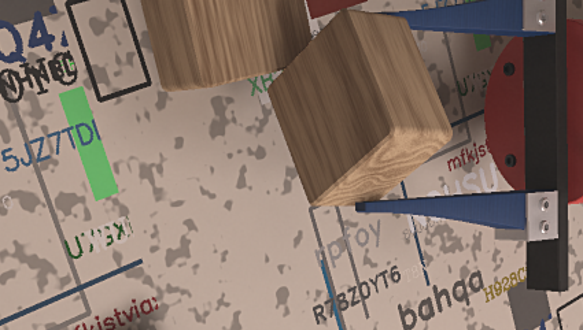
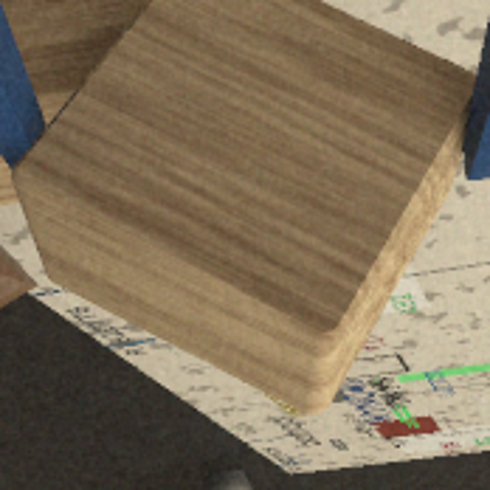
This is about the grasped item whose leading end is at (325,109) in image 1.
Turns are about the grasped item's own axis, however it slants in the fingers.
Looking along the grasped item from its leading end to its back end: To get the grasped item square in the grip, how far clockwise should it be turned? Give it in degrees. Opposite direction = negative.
31

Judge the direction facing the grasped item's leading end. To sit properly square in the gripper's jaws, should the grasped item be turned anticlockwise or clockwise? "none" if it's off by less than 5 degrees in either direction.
clockwise
